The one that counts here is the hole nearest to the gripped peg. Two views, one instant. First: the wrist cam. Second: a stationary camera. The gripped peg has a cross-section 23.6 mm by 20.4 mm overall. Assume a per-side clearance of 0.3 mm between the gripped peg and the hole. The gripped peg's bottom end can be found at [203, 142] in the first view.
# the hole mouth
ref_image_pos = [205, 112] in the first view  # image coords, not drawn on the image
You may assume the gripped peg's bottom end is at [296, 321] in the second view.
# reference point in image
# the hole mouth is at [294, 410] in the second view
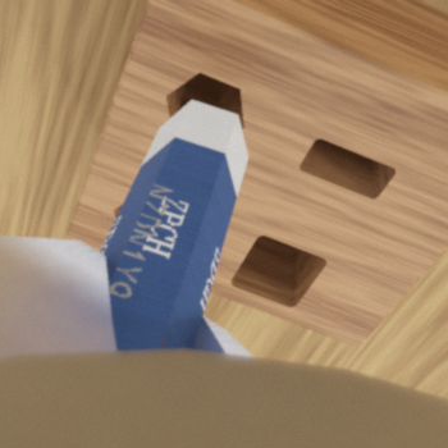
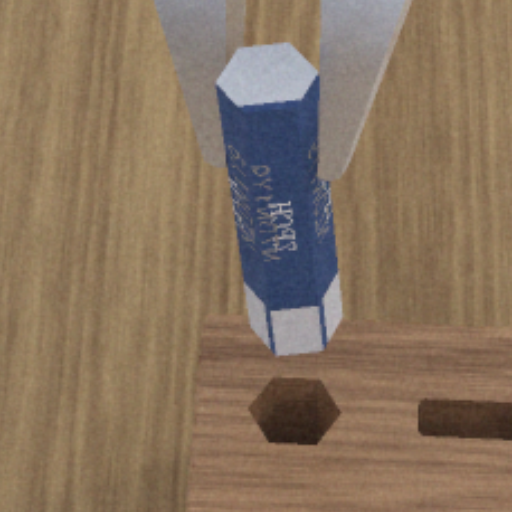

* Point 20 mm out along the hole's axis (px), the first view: [197, 149]
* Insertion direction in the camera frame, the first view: [0.17, -0.69, 0.70]
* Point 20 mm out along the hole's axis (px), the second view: [296, 363]
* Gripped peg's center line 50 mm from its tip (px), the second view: [281, 192]
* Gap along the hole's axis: 27.8 mm
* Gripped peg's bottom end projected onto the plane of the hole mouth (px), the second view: [294, 387]
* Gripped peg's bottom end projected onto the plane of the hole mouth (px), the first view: [214, 89]
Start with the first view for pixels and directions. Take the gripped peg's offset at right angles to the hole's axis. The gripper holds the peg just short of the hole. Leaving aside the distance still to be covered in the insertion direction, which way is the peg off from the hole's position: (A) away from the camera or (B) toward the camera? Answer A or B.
B
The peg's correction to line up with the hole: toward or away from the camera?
Away
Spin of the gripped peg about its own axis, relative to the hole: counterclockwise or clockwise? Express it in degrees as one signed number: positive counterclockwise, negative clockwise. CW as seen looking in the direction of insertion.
7
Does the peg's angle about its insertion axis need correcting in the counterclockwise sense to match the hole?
No.
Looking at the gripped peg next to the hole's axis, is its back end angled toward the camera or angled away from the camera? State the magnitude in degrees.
Toward, 1°
